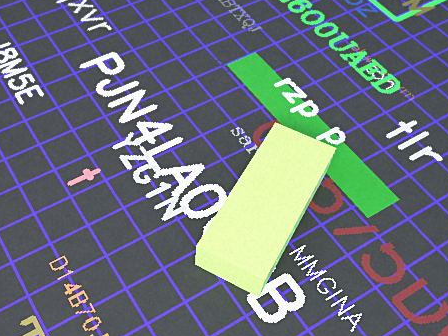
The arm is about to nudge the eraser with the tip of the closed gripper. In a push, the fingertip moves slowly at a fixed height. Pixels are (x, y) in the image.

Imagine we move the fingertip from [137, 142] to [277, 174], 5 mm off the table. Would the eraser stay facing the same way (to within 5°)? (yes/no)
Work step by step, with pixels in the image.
In the image, it goes mostly right.
The center of mass is at [267, 204].
The push's line passes above the center of mass.
Pushing right, above the center of mass, turns it clockwise.
Answer: no
